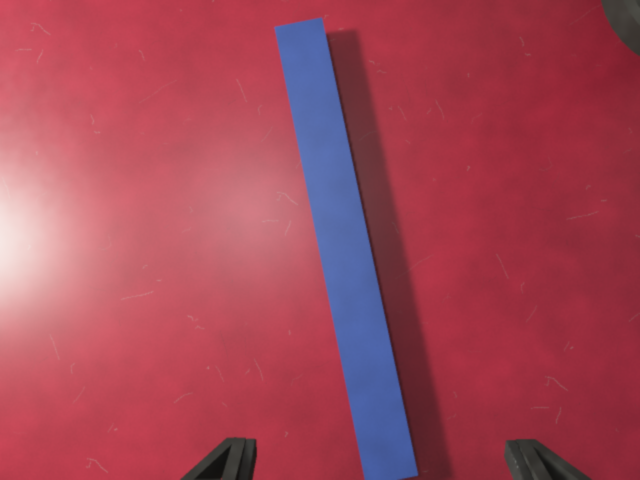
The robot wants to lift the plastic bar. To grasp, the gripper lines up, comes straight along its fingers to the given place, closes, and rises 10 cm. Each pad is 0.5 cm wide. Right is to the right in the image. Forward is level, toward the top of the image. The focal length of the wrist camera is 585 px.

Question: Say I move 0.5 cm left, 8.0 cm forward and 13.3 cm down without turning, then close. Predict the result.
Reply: The fingers miss it, and close on air.

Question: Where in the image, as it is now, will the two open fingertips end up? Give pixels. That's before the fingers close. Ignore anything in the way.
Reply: (286, 194) and (403, 194)

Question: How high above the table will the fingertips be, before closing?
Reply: 2.0 cm

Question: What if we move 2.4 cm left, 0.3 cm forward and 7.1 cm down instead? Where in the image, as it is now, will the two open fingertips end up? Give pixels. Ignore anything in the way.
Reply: (213, 384) and (370, 385)

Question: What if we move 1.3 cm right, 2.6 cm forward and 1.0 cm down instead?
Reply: (317, 323) and (542, 323)

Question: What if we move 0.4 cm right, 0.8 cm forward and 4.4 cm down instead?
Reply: (288, 382) and (471, 382)

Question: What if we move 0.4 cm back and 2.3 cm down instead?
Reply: (268, 441) and (478, 442)

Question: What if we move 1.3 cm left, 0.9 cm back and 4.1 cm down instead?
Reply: (228, 443) and (416, 444)

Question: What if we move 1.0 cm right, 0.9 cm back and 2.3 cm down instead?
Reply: (306, 461) and (517, 462)

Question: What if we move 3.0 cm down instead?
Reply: (271, 419) and (471, 420)
